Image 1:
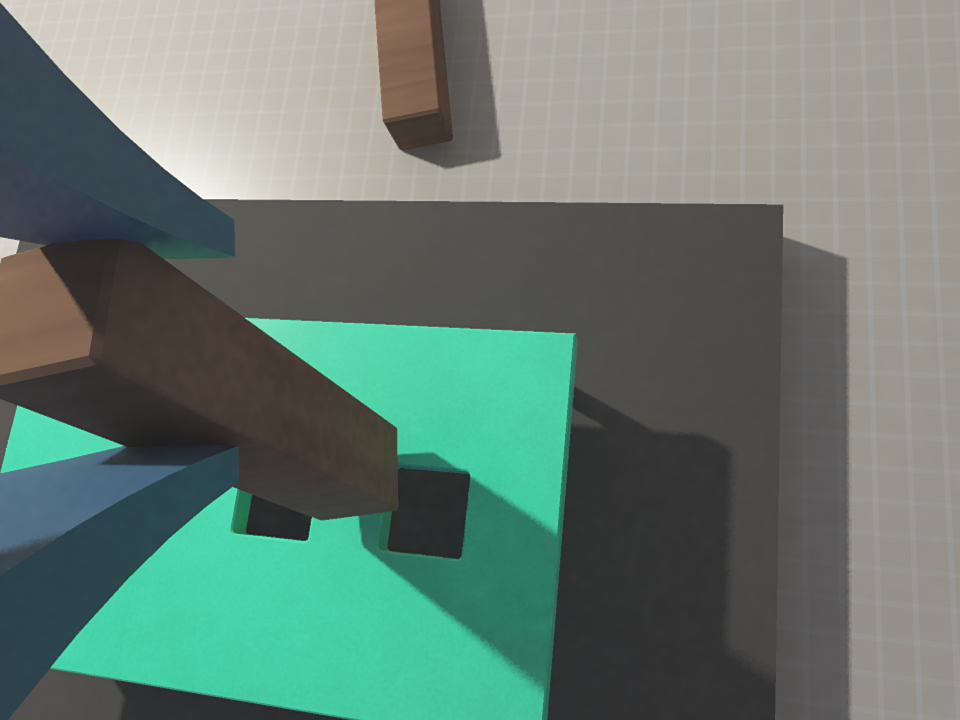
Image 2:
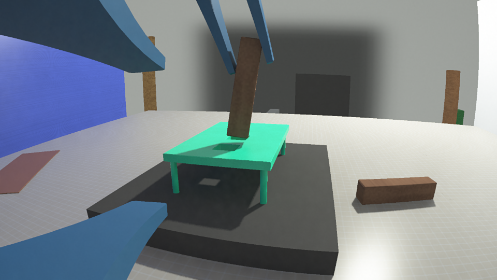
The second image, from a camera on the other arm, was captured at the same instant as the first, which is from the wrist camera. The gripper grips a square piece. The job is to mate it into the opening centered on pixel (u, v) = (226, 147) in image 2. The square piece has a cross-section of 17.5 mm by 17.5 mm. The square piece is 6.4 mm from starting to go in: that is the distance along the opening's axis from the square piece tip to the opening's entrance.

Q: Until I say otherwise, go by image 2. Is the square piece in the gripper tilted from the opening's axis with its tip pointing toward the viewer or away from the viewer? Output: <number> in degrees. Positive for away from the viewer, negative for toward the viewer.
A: -5
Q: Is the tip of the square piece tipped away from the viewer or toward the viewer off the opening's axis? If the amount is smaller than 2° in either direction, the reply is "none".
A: toward
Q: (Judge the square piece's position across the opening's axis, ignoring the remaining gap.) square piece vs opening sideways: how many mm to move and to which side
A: 9 mm, left
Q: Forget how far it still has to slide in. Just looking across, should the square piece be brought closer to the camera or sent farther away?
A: closer
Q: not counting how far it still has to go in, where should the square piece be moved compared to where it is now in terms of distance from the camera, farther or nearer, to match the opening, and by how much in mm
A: nearer, 10 mm
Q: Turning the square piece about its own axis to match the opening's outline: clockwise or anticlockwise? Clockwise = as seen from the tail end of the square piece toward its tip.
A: clockwise
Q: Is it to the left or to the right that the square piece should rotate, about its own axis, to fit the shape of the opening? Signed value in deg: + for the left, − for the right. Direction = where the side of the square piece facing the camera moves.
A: +12
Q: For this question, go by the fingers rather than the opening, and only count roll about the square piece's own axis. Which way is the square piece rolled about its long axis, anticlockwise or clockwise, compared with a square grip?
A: anticlockwise
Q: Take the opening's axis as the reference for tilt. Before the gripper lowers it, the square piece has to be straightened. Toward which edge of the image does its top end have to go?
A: Left
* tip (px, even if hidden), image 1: (359, 474)
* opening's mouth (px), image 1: (424, 510)
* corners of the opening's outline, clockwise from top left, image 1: (388, 464), (470, 471), (460, 560), (377, 550)
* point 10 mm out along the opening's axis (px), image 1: (410, 507)
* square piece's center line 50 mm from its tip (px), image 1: (207, 392)
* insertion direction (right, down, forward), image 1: [0.20, 0.25, 0.95]
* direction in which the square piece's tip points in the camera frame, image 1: [0.31, 0.37, 0.87]
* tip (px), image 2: (237, 136)
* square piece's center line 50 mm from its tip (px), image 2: (246, 75)
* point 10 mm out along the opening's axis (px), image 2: (226, 134)
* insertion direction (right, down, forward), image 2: [0.00, 0.97, 0.25]
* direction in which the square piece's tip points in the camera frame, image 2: [-0.15, 0.98, 0.15]
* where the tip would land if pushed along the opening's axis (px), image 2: (237, 143)
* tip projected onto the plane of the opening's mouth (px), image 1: (370, 477)
